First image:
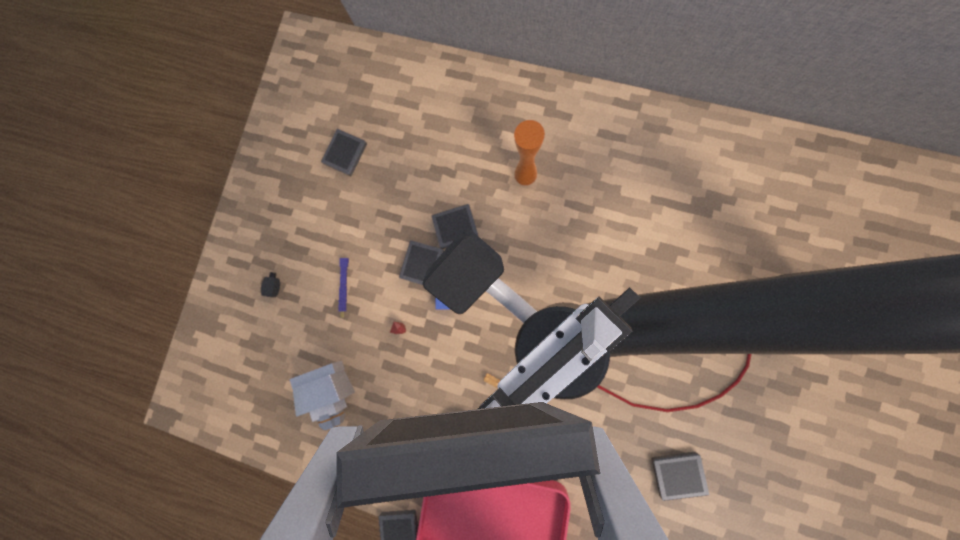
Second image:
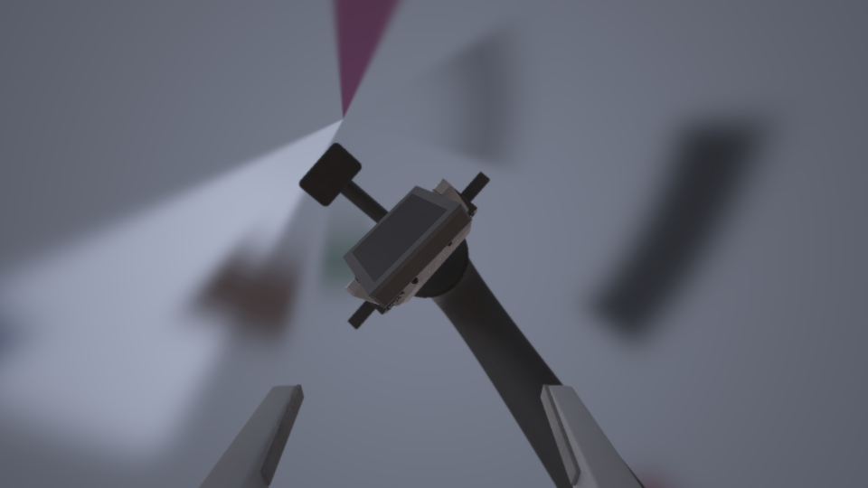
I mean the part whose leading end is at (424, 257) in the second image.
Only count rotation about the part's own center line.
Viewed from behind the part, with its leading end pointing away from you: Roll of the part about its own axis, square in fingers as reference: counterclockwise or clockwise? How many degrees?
counterclockwise, 5.8°
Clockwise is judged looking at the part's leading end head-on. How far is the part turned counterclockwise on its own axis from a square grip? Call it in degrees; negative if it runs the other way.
-5.8
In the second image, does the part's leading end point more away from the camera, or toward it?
toward
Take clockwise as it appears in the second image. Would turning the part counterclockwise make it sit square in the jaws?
yes
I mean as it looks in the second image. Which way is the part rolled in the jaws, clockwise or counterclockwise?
clockwise
